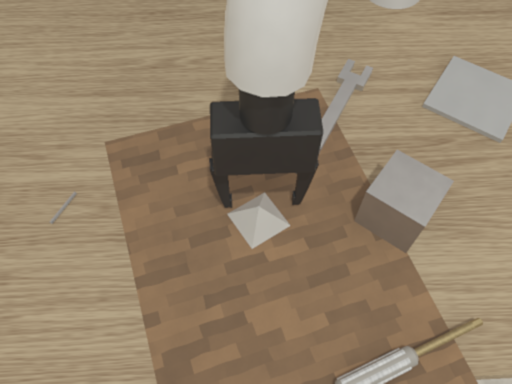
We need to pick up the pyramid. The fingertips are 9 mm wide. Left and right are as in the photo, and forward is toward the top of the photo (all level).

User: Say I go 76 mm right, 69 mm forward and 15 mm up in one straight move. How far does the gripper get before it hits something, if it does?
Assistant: All the way
